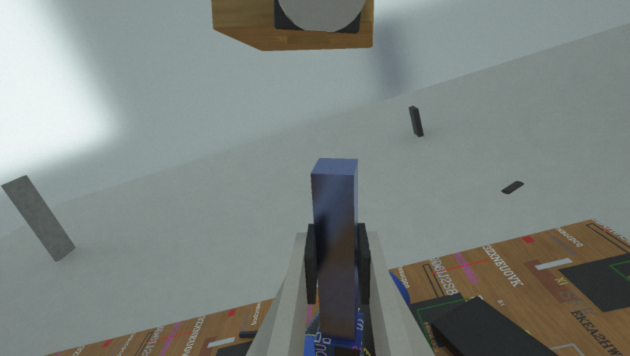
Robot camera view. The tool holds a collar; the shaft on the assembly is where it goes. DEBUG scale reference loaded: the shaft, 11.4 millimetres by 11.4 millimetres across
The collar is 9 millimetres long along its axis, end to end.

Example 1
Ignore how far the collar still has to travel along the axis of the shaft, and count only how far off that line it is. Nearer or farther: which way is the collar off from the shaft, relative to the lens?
Farther

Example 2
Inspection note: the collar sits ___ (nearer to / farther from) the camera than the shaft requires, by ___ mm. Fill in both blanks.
Farther from, 4.0 mm

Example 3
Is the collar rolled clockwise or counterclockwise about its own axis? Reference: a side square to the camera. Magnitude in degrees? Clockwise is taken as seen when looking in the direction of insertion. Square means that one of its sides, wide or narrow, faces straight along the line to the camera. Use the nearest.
Clockwise, 11°

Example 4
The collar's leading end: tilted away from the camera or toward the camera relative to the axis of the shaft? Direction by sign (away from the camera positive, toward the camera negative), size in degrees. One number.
-11

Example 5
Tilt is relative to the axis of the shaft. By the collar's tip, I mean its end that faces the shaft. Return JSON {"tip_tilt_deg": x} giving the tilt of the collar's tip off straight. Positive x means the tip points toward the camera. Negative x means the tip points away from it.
{"tip_tilt_deg": 11}

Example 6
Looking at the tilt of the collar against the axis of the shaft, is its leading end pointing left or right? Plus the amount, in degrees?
Left, 3°

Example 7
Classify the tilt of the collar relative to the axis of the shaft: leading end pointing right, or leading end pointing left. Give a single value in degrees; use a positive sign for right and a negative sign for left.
-3

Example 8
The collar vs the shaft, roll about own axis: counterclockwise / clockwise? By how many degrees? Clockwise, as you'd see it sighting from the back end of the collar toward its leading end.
Counterclockwise, 3°

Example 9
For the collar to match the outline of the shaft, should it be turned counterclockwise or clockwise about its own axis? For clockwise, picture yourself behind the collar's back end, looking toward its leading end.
Clockwise
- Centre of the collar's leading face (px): (304, 40)
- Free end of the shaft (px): (335, 165)
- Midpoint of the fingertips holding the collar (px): (301, 31)
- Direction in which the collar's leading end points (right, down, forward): [0.01, 0.97, 0.23]
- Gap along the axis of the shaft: 32.2 mm
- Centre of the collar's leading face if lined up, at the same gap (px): (331, 39)
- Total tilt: 12°
